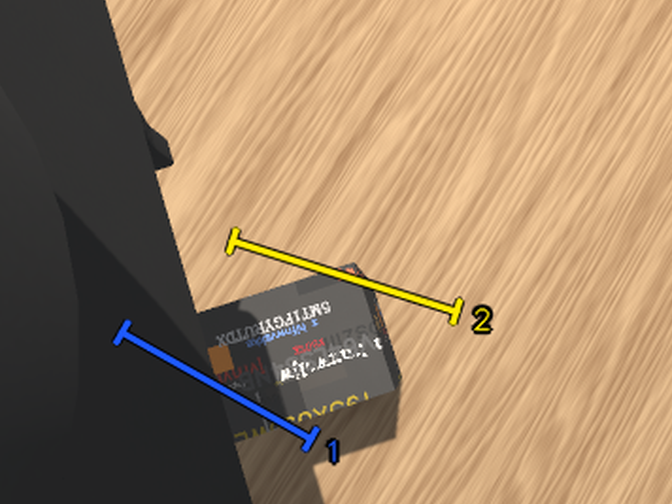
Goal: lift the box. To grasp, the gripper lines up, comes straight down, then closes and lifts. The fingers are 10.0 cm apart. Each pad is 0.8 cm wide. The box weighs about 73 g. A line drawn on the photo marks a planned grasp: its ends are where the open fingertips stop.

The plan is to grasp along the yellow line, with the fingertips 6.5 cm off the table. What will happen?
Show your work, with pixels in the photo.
Open fingertips: [232, 241] and [456, 311]
Way in: clear.
The fingers overlap it by 0.9 cm from their tips.
They meet a corner or a slope.
That's too steep for friction to hold.
Answer: It slips out as the fingers close.
